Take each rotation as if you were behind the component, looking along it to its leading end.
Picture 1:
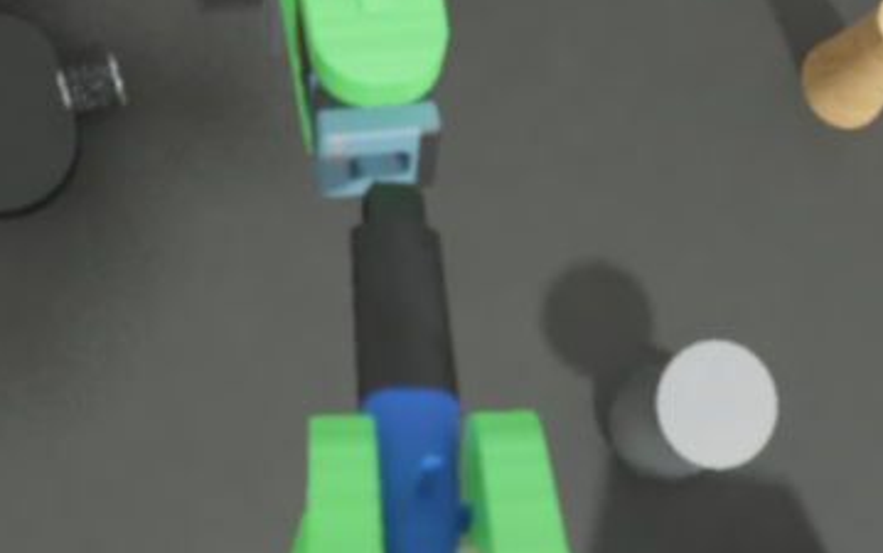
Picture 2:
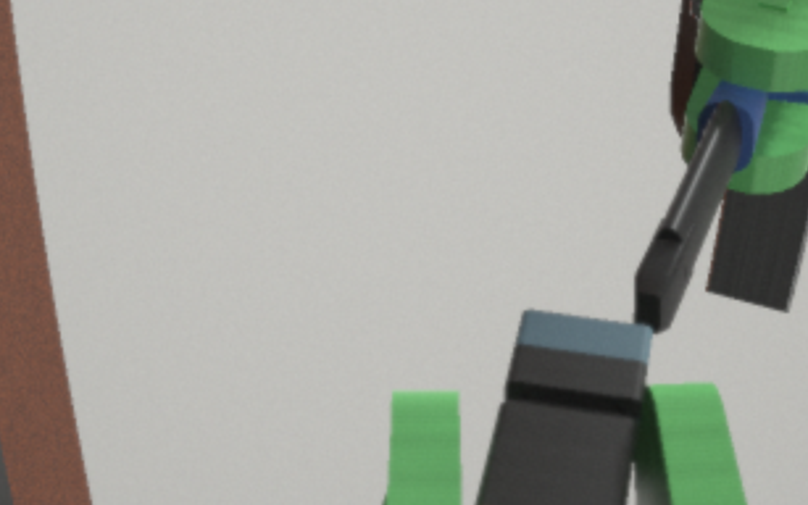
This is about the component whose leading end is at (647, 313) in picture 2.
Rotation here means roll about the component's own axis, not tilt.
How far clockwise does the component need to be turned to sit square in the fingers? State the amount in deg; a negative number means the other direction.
-6
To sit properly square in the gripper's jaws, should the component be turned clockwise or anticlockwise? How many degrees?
anticlockwise, 6°
